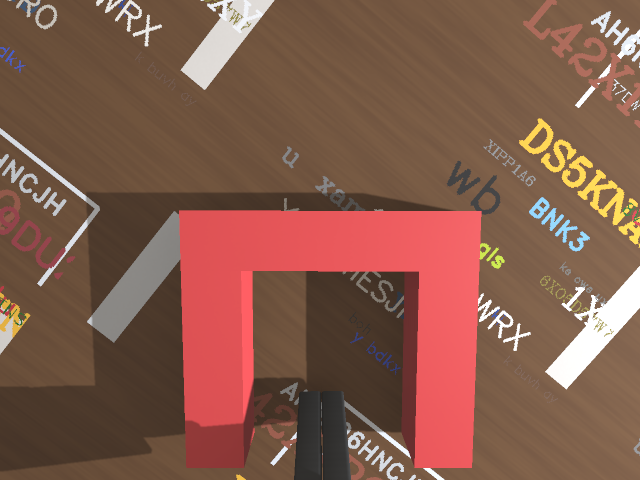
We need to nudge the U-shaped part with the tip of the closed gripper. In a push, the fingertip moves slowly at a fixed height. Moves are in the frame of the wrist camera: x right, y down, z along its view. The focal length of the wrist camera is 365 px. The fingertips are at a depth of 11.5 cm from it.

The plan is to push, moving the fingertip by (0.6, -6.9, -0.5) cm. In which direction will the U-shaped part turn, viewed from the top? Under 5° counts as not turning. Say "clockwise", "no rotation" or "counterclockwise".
no rotation
